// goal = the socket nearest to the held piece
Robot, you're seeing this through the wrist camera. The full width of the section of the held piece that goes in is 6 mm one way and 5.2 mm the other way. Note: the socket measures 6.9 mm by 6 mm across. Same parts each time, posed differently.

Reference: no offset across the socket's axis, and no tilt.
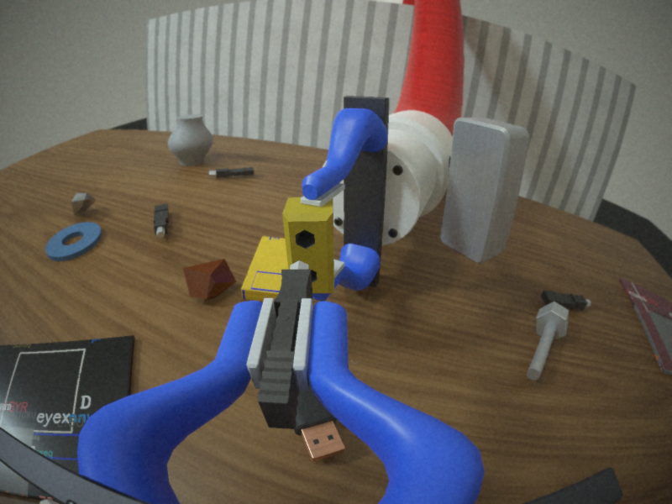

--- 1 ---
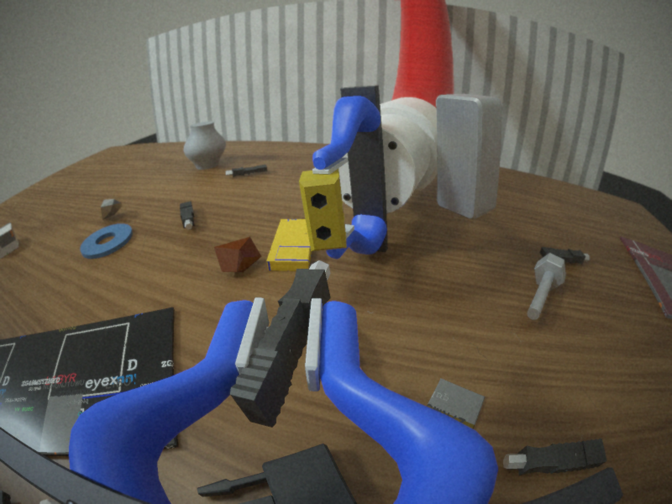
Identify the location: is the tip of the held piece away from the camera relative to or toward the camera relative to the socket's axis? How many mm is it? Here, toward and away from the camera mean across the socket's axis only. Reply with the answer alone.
away, 1 mm
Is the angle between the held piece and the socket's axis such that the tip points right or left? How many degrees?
right, 13.6°
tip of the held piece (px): [321, 268]
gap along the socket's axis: 46 mm

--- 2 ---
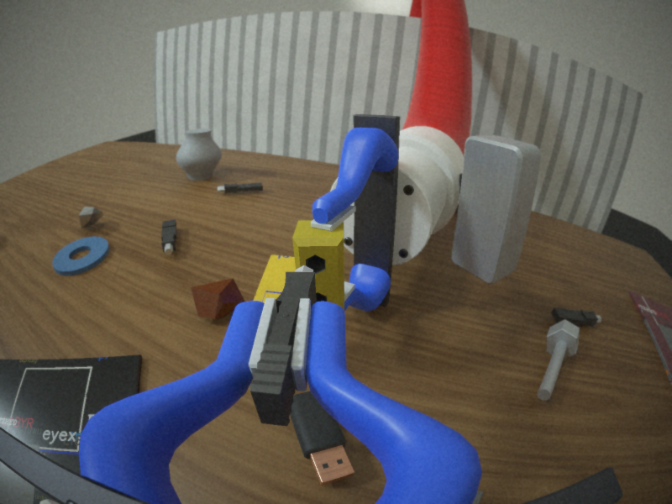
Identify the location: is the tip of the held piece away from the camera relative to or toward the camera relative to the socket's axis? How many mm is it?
toward, 4 mm
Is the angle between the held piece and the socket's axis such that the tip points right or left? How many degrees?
right, 2.0°
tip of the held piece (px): [304, 273]
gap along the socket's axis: 12 mm

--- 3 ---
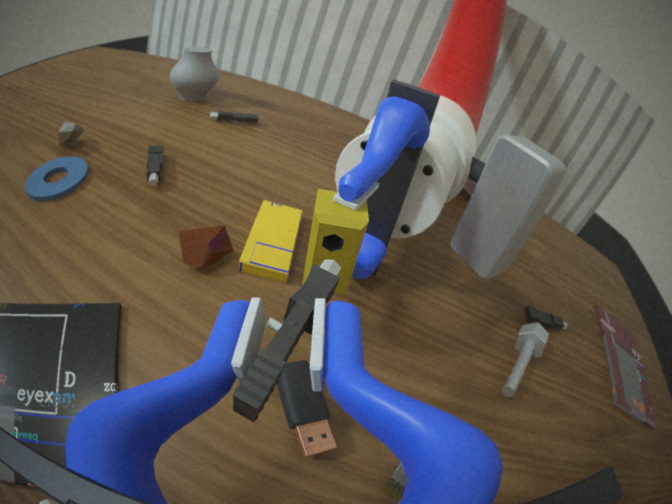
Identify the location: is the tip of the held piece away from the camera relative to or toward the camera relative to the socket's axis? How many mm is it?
0 mm
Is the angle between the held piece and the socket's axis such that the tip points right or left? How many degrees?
right, 18.8°
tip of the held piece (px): [331, 266]
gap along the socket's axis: 11 mm

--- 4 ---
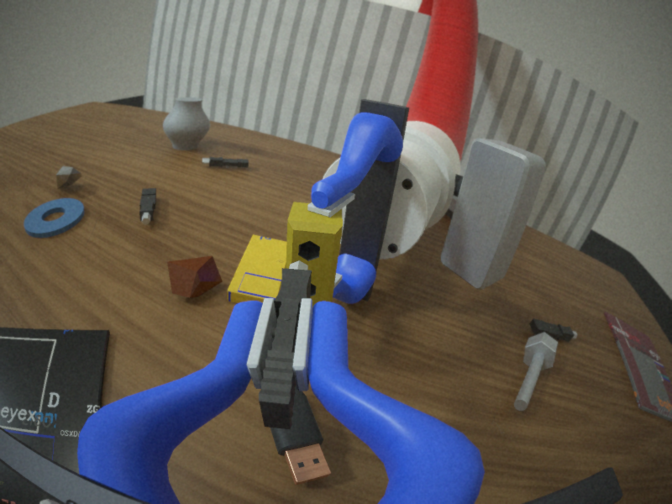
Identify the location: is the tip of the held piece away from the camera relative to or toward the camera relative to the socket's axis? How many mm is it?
away, 2 mm
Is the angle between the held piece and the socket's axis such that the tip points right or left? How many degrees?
0.0°
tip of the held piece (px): [299, 268]
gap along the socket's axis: 7 mm

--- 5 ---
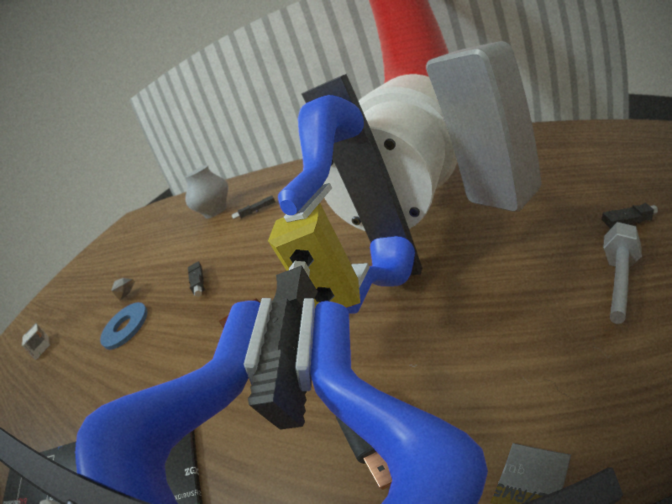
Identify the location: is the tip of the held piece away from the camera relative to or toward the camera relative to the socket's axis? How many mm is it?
0 mm
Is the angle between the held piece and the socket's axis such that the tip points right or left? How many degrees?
left, 0.1°
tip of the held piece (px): [299, 268]
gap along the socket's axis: 4 mm

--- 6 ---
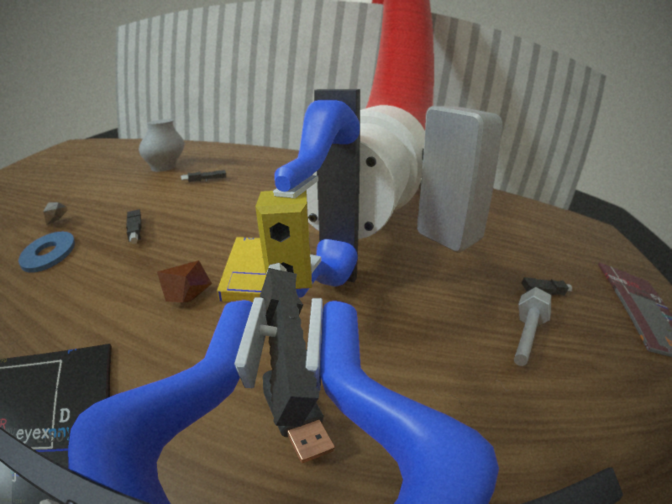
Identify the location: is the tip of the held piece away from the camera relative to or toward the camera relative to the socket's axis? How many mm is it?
away, 5 mm
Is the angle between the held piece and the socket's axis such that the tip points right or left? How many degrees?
left, 7.3°
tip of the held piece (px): [276, 270]
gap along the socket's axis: 15 mm
